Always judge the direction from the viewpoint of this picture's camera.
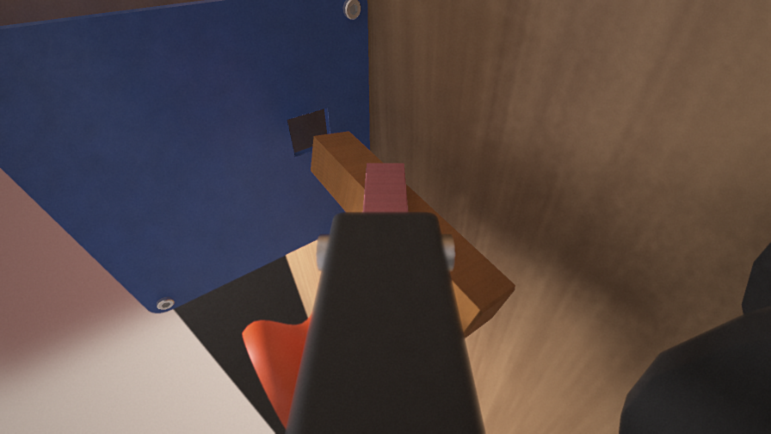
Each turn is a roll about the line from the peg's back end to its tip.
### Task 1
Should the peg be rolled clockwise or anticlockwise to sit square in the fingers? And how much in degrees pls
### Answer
Anticlockwise, 13°

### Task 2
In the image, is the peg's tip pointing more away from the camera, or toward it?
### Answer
Away
